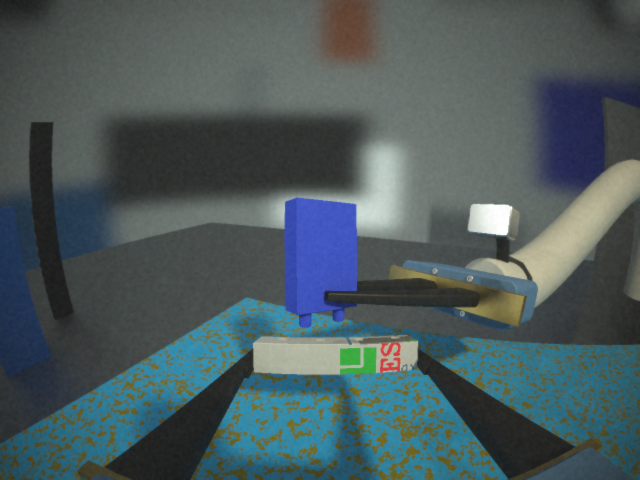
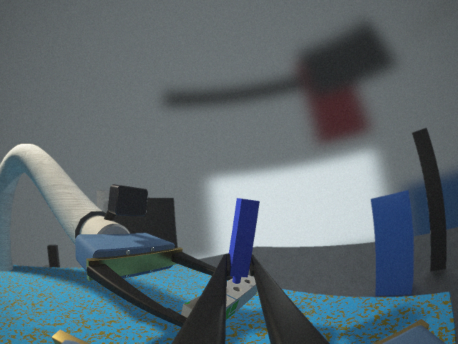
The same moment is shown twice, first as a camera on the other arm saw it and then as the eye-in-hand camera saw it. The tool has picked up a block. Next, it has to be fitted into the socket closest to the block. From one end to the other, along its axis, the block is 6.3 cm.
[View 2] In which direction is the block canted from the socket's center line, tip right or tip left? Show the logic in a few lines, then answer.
Tip at [235, 277]
50 mm back along its center line: [244, 216]
If it were straight, that would be at [252, 218]
The difference has a component of 8.2 px left
At about 1.33 px/mm, that's 8.2 / 1.33 = 6.2 mm
Its back end leans asin(6.2 / 50) = 7° that way, so its tip points right
Answer: Right

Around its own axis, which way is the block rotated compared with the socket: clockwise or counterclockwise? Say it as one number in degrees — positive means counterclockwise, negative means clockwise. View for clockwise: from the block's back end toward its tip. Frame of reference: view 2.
33

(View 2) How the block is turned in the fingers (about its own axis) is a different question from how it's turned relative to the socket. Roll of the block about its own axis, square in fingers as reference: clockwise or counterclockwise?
Counterclockwise

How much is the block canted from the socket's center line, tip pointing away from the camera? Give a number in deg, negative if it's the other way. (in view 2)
-3

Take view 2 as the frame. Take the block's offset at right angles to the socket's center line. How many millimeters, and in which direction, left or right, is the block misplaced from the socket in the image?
8.1 mm, left

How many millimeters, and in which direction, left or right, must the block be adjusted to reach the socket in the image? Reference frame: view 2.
8.1 mm, right

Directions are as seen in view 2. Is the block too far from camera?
No

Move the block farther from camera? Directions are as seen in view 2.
Yes
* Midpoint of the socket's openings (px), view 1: [301, 339]
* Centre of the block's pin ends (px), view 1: [322, 323]
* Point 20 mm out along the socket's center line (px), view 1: [301, 303]
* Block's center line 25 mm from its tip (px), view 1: [322, 276]
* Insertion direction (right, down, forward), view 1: [0.00, 0.99, -0.17]
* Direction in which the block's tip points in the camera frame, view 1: [0.01, 1.00, -0.04]
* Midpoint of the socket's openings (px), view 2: [242, 285]
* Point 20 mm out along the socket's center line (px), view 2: [249, 264]
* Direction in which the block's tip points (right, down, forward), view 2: [-0.14, 0.98, -0.12]
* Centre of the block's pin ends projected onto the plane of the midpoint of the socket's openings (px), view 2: [231, 287]
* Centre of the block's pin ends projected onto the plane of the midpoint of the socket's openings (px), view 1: [322, 341]
